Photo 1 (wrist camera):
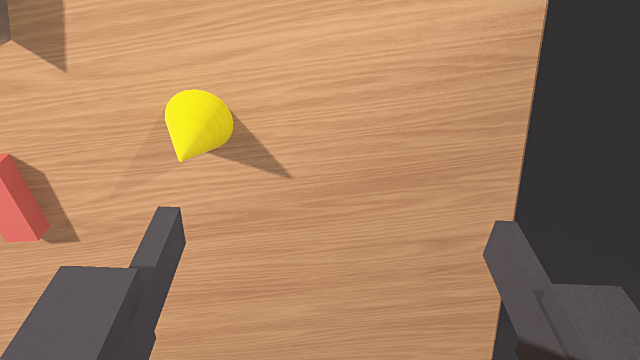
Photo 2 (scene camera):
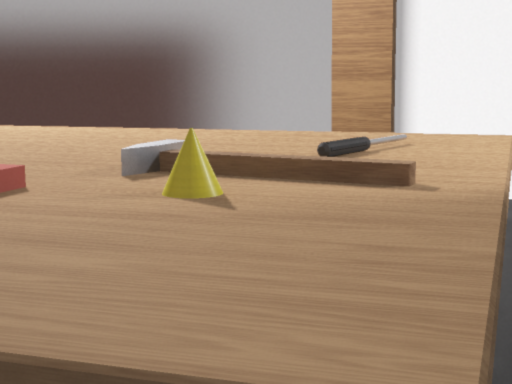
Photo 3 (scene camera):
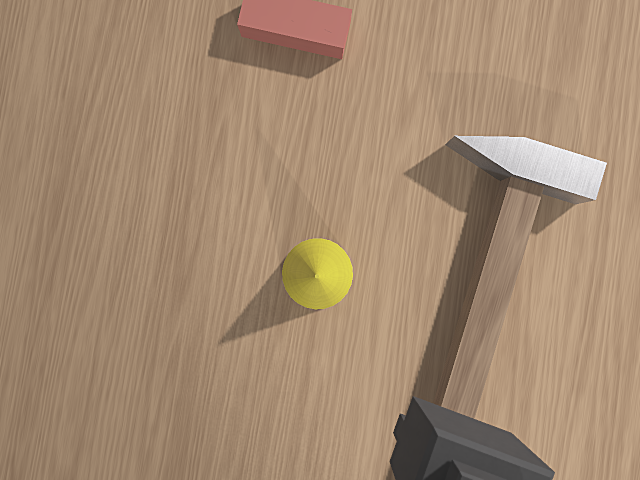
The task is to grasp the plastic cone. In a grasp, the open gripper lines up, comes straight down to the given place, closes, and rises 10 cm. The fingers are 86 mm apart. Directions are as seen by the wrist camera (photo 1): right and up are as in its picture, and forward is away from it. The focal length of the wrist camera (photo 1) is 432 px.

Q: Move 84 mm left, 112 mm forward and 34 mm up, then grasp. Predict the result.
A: It's held firmly, and lifts cleanly.

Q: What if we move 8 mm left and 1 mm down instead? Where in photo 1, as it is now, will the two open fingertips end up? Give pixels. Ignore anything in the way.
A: [153, 230] and [459, 242]

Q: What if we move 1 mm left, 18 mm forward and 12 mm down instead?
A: [197, 256] and [464, 266]
